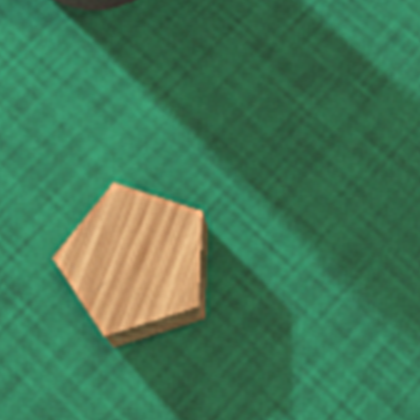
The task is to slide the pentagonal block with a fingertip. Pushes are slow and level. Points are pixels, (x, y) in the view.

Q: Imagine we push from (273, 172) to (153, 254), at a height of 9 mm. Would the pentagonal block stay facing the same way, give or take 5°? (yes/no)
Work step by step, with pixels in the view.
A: In the view, it goes mostly left.
The center of mass is at (138, 265).
The push's line passes through the center of mass.
Pushing left, through the center of mass, slides it with almost no turn.
Answer: yes
